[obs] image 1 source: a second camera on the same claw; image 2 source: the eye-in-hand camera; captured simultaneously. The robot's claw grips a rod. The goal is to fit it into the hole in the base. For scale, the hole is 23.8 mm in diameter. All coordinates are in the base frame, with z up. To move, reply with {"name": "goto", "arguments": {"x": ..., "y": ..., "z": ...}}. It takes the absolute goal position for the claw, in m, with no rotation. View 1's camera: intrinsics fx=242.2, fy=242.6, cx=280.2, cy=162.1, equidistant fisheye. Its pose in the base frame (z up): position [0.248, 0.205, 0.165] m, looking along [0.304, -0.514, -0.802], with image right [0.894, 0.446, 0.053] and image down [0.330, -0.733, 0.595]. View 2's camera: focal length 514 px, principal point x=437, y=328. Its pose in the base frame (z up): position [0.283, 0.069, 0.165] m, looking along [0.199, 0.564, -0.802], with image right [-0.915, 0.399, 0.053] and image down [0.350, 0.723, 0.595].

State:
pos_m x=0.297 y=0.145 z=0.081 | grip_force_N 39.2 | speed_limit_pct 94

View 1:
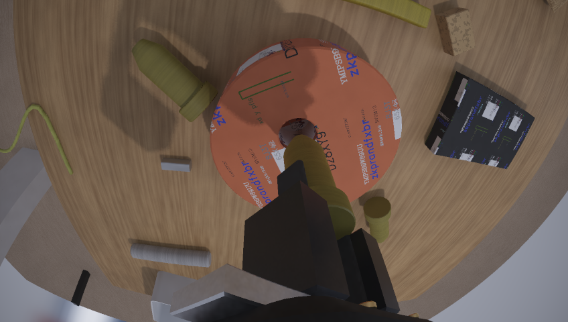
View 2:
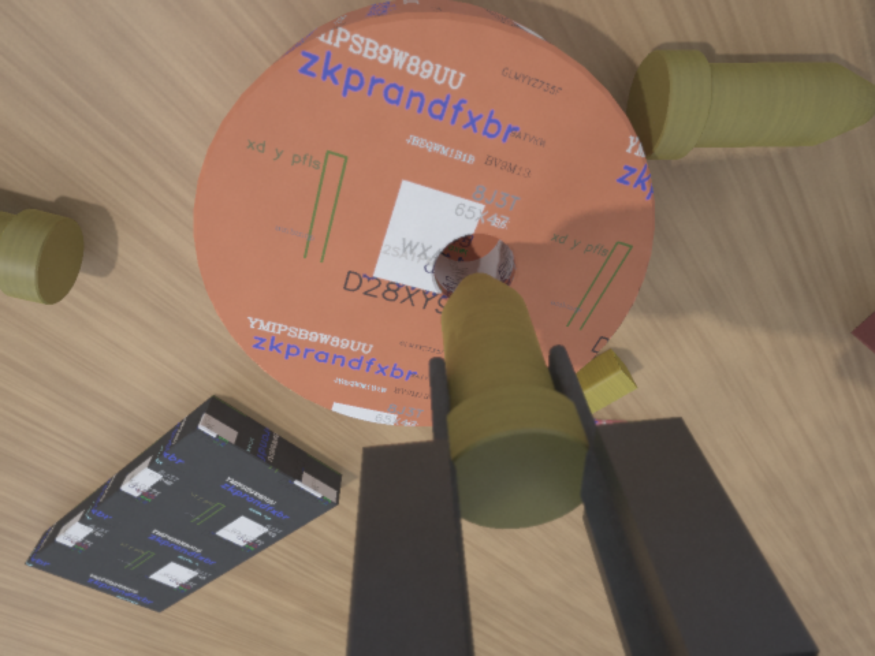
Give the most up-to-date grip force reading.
39.2 N
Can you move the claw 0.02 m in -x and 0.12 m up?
{"name": "goto", "arguments": {"x": 0.277, "y": 0.145, "z": 0.201}}
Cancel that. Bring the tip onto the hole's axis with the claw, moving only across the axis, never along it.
{"name": "goto", "arguments": {"x": 0.297, "y": 0.144, "z": 0.081}}
